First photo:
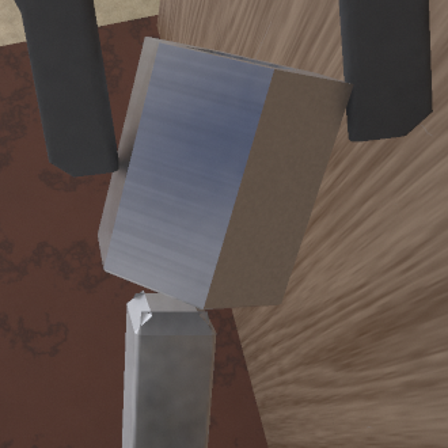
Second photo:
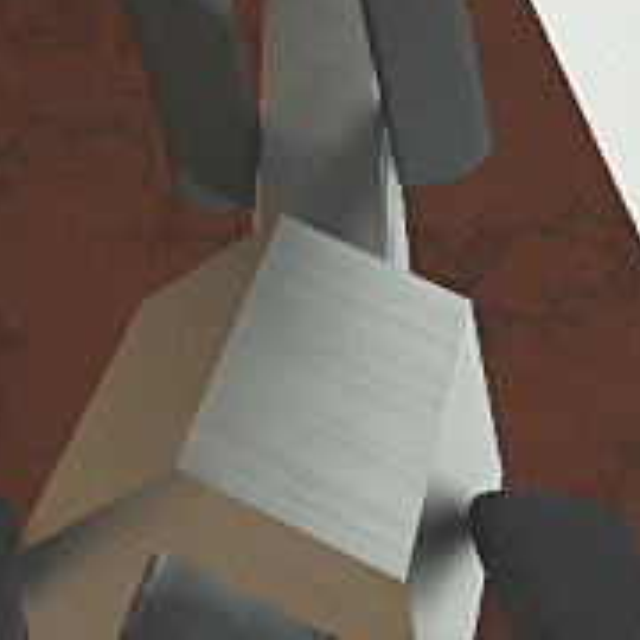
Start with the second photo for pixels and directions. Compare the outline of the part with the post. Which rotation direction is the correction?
Counterclockwise
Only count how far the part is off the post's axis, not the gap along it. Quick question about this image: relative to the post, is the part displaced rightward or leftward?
It's displaced leftward.
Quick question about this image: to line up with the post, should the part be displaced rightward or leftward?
It should be displaced rightward.
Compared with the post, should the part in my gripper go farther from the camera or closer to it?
It should go farther from the camera.
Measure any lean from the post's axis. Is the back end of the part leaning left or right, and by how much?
Left, 12°
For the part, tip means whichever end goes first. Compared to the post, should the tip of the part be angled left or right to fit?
Left.
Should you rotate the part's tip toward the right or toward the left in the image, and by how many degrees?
Toward the left, 12°
